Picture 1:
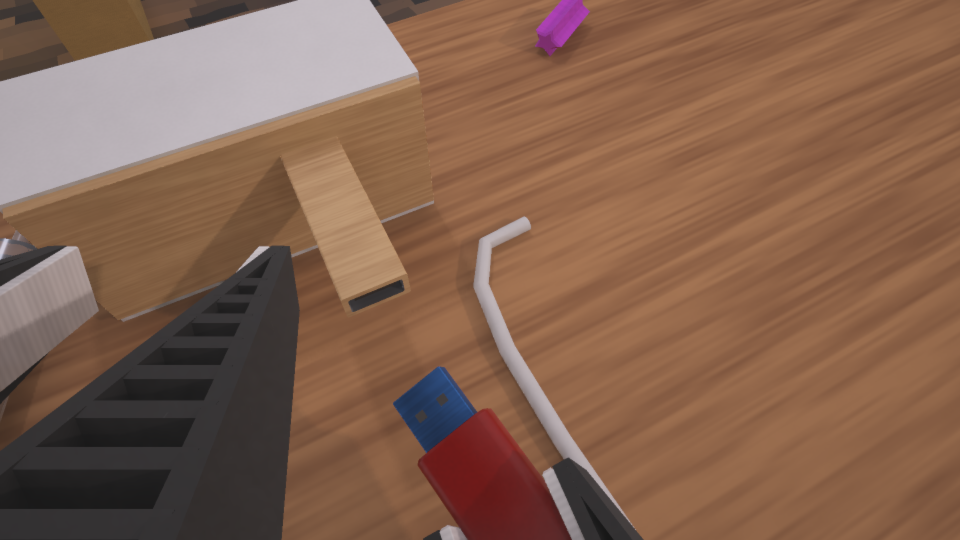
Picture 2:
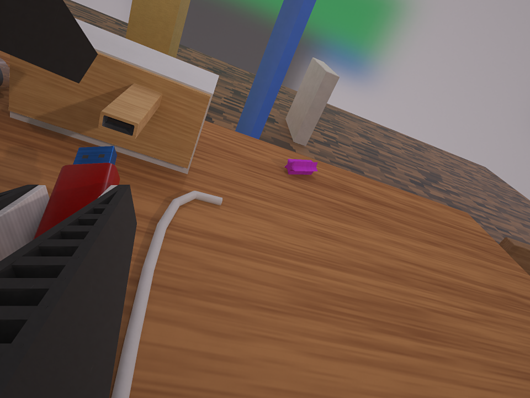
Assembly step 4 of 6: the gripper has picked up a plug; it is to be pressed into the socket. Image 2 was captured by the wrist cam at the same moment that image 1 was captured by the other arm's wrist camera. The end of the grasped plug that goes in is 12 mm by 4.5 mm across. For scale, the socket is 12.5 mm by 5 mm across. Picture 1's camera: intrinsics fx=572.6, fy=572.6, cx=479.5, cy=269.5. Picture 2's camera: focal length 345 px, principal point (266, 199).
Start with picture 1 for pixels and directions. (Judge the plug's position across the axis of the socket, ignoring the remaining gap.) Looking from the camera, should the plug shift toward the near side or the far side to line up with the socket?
Near side
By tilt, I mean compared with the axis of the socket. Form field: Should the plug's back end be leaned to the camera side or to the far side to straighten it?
The back end should be leaned 12° to the camera side.
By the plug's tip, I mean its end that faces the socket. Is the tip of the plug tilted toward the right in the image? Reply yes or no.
no
